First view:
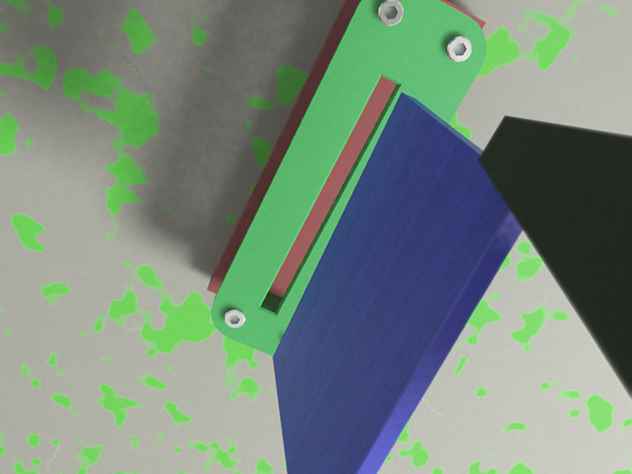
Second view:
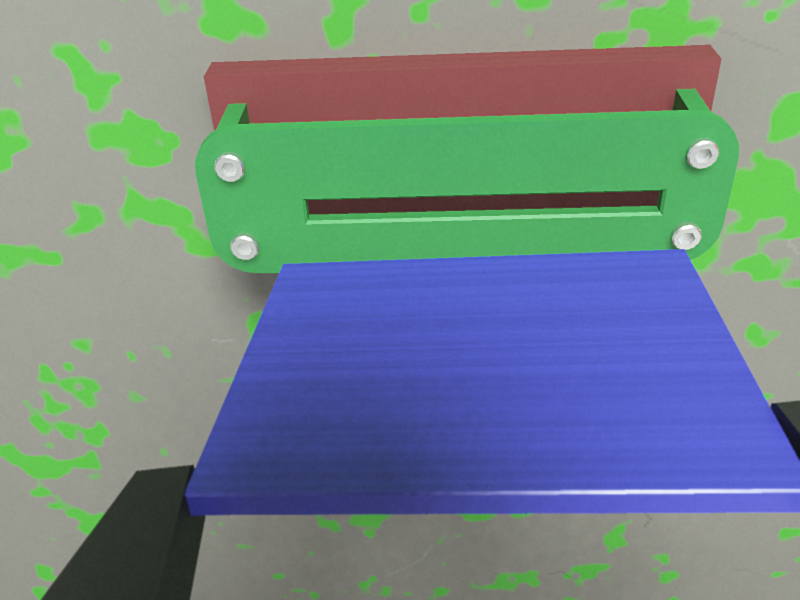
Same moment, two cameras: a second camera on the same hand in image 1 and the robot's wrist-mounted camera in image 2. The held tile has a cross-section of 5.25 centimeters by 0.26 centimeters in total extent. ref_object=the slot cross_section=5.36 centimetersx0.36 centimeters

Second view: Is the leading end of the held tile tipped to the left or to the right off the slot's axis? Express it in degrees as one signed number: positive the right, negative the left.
1
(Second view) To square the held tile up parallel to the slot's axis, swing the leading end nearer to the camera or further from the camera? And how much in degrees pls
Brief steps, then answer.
If it were straight, the held tile would be seen about 34° from end-on
It's seen about 27° from end-on
Its tail end leans 34 - 27 = 7° nearer to the camera, so its leading end points further from the camera
Final answer: 7° nearer
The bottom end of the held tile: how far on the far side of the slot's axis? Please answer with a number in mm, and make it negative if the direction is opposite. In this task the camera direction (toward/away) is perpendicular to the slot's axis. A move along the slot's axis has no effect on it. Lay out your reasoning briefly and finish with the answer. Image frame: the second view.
The second view: leading end at [479, 264], slot at [482, 207]
The first view: leading end at [338, 237], slot at [324, 204]
Let g be the gap along the axis, d the offset away from the second view's camera, and s the offset to the right in the second view
s ≈ -1.3 mm
In the second view it looks 7.4 mm out along the axis: 0.51 g + 0.86 d + 0.01 s = 7.4
In the first view it looks 5.7 mm out along the axis: 0.34 g - 0.36 d + 0.87 s = 5.7
Solving: g = 17.9 mm, d = -2.0 mm
Final answer: -2.0
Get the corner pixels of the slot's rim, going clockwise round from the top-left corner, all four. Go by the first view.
[381, 75], [398, 84], [275, 314], [260, 307]
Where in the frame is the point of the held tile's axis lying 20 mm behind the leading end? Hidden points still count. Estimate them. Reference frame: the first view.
[361, 293]
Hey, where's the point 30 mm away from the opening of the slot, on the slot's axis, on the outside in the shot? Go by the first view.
[326, 270]
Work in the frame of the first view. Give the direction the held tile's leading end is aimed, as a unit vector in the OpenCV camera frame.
[-0.13, -0.41, 0.90]
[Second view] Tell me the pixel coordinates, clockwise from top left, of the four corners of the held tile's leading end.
[283, 263], [684, 248], [682, 266], [286, 279]
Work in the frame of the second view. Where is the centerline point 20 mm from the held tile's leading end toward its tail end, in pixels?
[481, 345]
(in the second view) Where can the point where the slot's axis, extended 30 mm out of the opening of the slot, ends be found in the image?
[496, 332]
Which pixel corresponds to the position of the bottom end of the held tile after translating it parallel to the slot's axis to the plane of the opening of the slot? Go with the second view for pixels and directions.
[472, 197]
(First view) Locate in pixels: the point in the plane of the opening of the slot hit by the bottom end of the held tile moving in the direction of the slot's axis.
[335, 201]
